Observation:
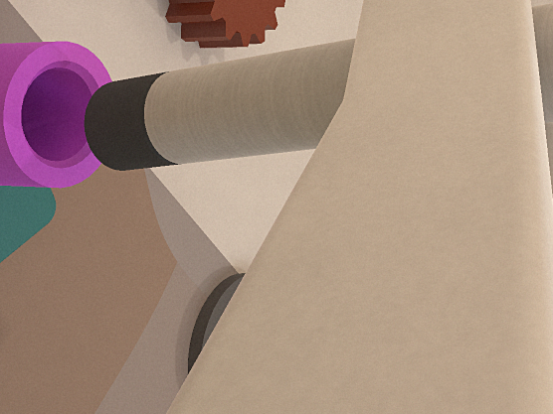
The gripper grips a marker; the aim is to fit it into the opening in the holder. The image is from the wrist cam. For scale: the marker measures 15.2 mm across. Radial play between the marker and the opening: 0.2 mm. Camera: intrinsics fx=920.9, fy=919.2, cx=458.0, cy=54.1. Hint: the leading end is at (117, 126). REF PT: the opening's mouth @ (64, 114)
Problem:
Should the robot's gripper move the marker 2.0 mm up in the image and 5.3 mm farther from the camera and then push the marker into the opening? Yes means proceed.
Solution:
No. That move goes the wrong way. Tilt the marker's back end 6.3° down in the image and 6.1° farther from the camera, pivoting on its leading end. Move the marker 2.0 mm up in the image and 5.3 mm closer to the camera. Then push it straight in.
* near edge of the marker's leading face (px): (85, 126)
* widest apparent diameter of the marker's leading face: 78 px
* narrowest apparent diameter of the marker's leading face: 62 px
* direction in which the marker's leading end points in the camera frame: [-0.87, 0.14, 0.46]
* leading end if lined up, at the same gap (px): (94, 114)
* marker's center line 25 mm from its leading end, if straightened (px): (241, 127)
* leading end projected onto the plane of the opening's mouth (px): (88, 125)
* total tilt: 8.8°
